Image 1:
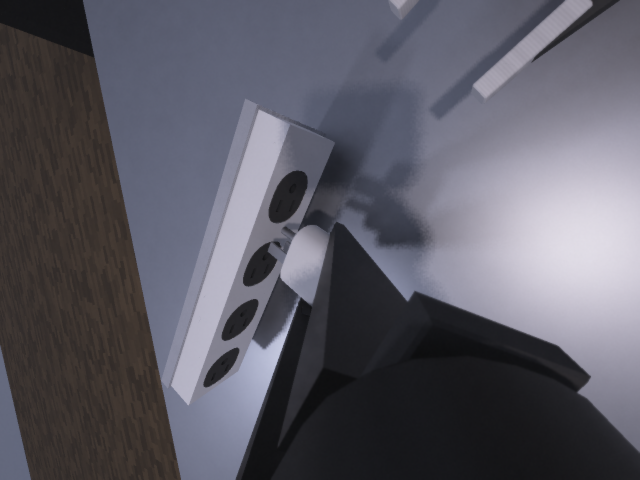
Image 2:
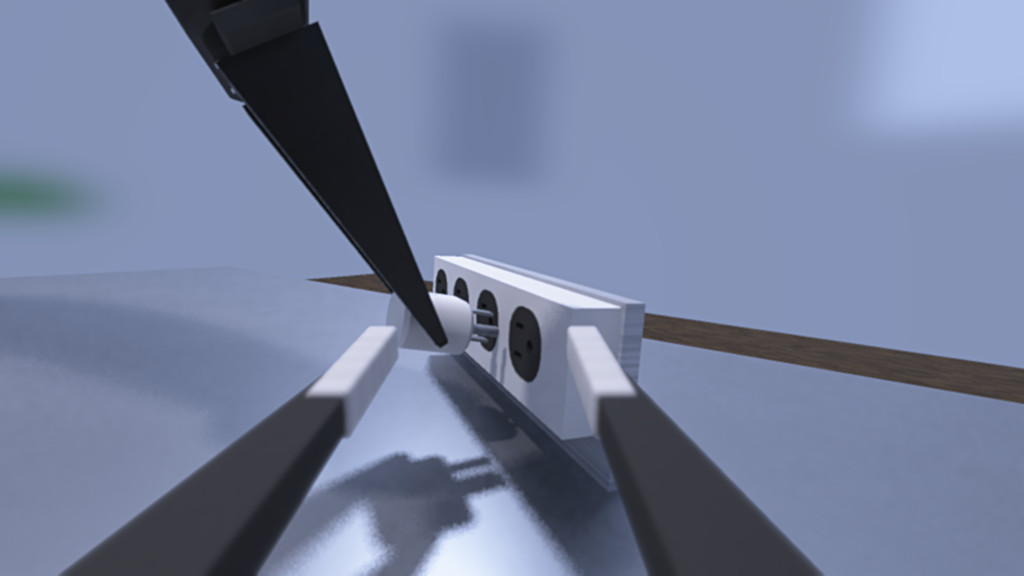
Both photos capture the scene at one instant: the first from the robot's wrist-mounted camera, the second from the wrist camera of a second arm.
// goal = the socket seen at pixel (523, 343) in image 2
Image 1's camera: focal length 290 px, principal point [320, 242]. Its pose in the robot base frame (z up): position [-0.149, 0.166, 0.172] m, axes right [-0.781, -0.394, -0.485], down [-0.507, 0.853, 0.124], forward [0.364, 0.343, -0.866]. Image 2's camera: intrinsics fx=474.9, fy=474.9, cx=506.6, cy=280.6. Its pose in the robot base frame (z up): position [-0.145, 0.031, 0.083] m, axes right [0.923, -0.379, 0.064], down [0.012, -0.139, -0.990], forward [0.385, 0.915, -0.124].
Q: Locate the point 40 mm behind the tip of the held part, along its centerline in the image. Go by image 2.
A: [408, 317]
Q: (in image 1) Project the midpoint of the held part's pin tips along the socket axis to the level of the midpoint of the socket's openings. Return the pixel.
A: [274, 234]
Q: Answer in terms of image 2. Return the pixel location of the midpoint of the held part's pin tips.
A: [492, 329]
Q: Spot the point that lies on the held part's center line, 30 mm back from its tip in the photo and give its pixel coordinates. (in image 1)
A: [315, 265]
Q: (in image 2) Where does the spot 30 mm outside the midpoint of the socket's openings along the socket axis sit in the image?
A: [455, 346]
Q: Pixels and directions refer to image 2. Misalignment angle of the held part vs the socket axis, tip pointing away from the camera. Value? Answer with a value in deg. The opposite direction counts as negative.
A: 4
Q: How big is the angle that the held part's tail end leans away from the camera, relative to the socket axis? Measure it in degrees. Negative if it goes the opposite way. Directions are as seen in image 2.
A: -4
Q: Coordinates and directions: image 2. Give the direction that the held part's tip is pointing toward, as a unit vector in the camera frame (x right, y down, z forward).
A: [0.89, 0.17, 0.42]
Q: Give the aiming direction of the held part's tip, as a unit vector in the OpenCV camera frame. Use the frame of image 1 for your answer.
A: [-0.70, -0.50, 0.51]
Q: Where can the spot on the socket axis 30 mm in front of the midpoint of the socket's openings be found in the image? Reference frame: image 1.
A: [330, 223]
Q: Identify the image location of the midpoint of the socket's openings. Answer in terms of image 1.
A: [289, 197]
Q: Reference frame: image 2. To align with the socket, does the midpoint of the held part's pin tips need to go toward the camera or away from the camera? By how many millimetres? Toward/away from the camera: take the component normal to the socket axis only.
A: toward, 23.2 mm
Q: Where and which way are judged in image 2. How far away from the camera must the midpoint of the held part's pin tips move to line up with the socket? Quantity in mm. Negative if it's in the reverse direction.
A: -23.2
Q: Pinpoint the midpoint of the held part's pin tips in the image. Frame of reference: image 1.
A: [280, 238]
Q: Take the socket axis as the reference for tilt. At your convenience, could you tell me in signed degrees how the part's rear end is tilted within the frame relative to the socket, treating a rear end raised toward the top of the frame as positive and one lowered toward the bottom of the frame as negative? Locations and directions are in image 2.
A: +9°
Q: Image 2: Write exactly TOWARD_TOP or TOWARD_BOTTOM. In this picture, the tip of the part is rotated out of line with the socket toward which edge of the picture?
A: TOWARD_BOTTOM
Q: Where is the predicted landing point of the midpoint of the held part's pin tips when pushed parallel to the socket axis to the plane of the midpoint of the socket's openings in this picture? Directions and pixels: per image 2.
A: [502, 329]
